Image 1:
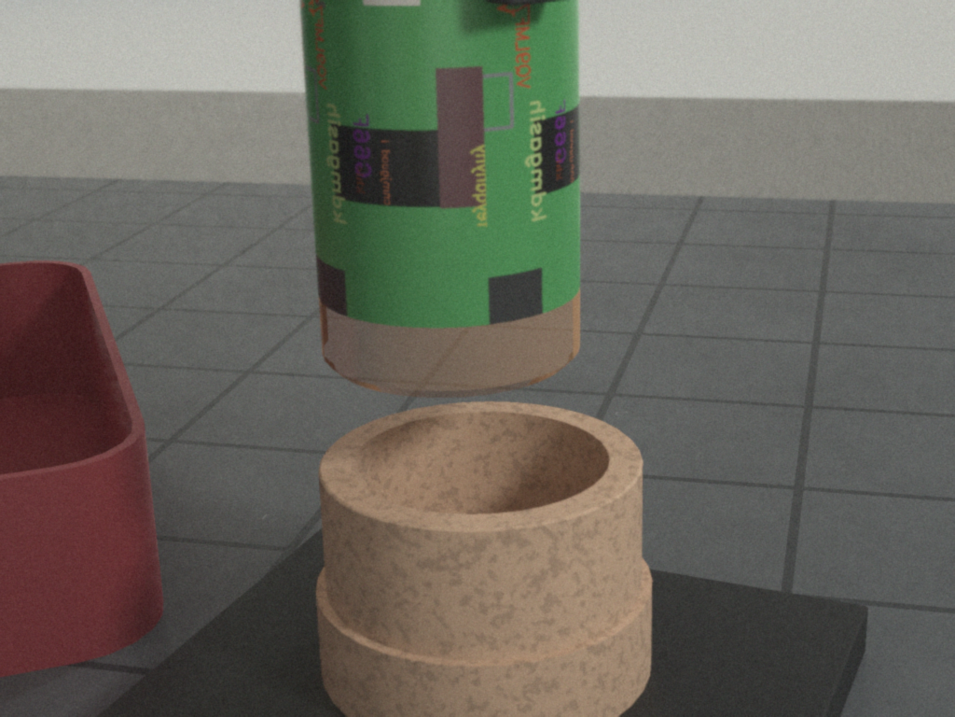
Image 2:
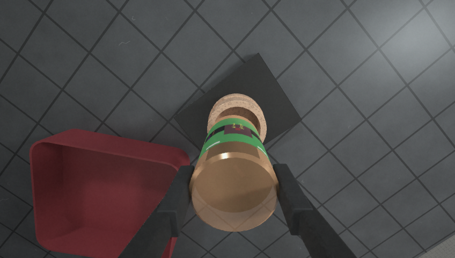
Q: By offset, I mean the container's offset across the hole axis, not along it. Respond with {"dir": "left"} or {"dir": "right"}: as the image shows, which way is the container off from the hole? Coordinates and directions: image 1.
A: {"dir": "left"}

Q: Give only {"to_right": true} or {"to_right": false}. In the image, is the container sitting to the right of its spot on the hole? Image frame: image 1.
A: {"to_right": false}

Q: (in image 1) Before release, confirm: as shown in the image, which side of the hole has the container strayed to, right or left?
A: Left

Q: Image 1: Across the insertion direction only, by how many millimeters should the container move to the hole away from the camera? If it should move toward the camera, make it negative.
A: -2.1 mm

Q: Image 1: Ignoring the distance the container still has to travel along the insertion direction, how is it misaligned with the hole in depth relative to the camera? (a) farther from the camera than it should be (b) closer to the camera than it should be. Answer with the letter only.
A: a

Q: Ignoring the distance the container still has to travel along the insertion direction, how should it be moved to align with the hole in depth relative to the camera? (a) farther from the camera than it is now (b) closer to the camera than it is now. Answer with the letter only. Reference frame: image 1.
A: b
